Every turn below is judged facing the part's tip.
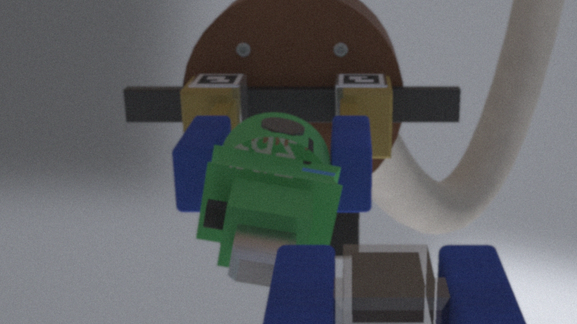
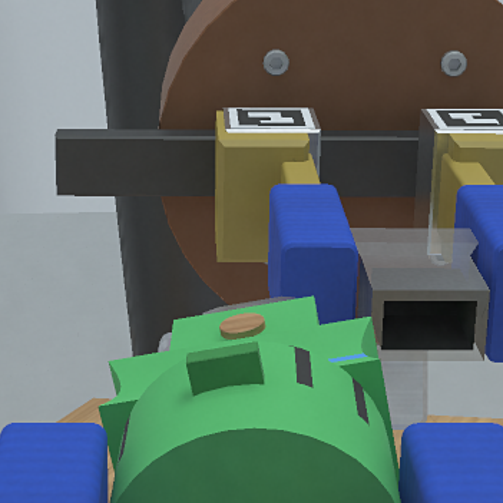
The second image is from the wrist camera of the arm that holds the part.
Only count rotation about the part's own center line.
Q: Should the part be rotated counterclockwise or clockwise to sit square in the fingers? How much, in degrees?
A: Counterclockwise, 12°
